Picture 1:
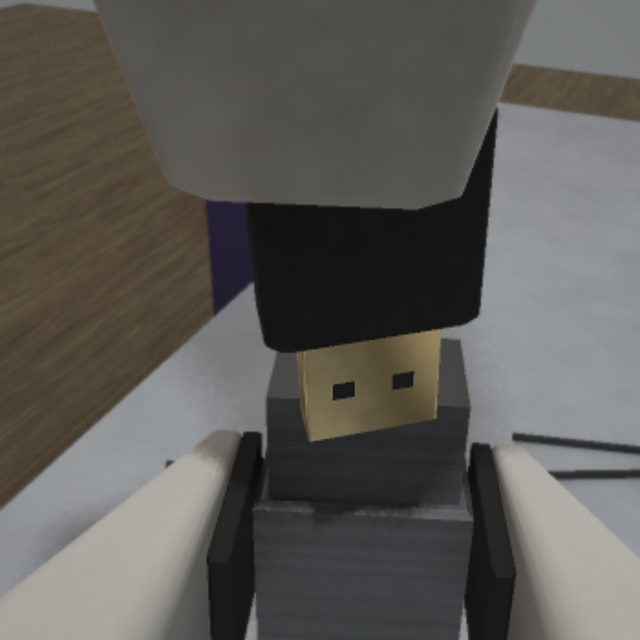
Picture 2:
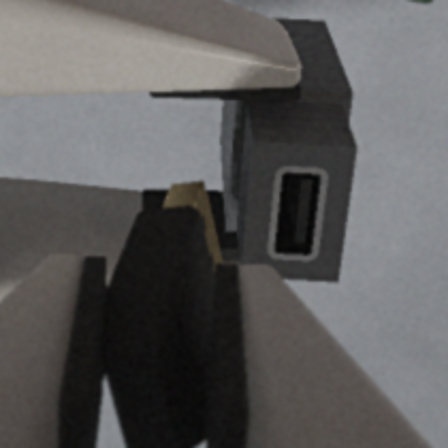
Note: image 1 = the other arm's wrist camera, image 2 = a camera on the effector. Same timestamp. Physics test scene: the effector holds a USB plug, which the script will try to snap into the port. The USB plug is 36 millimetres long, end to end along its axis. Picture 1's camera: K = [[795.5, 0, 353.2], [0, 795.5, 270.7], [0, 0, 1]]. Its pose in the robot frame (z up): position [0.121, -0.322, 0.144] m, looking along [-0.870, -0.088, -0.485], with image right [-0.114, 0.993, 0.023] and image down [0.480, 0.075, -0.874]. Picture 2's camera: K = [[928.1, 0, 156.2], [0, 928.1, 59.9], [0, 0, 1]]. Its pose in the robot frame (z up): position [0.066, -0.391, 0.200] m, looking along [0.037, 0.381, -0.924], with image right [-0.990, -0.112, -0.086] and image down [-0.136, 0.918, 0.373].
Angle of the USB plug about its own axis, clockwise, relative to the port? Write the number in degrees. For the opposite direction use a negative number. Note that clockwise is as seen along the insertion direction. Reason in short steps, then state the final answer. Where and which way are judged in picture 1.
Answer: Across its tip, its midline runs from (304, 426) to (429, 404)
Matched to the port, that would run from (303, 413) to (432, 416)
So it's rolled about 15° counterclockwise
Answer: -15

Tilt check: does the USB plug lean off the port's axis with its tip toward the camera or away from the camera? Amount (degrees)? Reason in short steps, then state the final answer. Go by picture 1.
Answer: Tip at (367, 415)
20 mm back along its center line: (366, 231)
If it were straight, that would be at (376, 215)
The difference has a component of 14.3 px toward the camera
At about 4.8 px/mm, that's 14.3 / 4.8 = 3.0 mm
Its back end leans asin(3.0 / 20) = 9° that way, so its tip points away from the camera
Answer: Away, 9°

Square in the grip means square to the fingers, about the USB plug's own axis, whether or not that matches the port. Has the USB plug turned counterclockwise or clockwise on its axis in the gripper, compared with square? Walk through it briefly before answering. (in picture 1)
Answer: Across its tip, its midline runs from (304, 426) to (429, 404)
Square in the fingers, that would run from (303, 413) to (432, 416)
So it's rolled about 15° counterclockwise
Answer: Counterclockwise

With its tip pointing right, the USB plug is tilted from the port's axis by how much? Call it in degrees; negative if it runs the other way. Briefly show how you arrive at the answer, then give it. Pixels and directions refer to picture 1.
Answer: Tip at (367, 415)
20 mm back along its center line: (366, 231)
If it were straight, that would be at (376, 215)
The difference has a component of 9.8 px left
At about 12.47 px/mm, that's 9.8 / 12.47 = 0.8 mm
Its back end leans asin(0.8 / 20) = 2° that way, so its tip points right
Answer: 2

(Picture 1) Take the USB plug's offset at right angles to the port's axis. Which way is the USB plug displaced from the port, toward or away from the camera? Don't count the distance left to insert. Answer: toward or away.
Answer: toward

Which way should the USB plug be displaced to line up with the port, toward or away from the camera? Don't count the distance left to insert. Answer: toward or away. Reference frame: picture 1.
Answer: away
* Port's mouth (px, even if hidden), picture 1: (369, 366)
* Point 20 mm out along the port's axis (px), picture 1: (377, 195)
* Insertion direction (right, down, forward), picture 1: [-0.03, 0.90, 0.44]
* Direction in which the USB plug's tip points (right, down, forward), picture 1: [0.02, 0.82, 0.57]
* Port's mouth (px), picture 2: (297, 214)
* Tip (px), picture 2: (196, 222)
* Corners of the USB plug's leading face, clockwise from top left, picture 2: (170, 183), (204, 179), (222, 261), (189, 264)
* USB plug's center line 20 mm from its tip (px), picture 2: (171, 312)
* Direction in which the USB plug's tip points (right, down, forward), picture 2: [0.18, -0.33, 0.93]
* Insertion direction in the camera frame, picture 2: [0.03, -0.38, 0.92]
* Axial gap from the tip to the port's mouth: 3.3 mm
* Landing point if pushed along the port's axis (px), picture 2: (196, 209)
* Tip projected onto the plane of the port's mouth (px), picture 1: (366, 443)

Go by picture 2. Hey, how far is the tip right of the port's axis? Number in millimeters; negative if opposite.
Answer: -13.2

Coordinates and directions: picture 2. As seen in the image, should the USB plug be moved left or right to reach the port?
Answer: Right

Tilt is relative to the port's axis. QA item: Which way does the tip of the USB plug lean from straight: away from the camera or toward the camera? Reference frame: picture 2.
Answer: The tip leans 4° away from the camera.

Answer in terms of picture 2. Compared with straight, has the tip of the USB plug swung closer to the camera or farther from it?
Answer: farther

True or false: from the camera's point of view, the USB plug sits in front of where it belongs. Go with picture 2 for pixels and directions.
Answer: True

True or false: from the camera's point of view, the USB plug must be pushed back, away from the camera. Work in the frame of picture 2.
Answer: True

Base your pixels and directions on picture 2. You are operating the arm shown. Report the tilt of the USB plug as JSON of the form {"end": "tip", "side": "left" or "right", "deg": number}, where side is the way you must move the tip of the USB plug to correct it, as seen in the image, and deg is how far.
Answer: {"end": "tip", "side": "left", "deg": 8}

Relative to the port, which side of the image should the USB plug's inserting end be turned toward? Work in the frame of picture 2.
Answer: Left
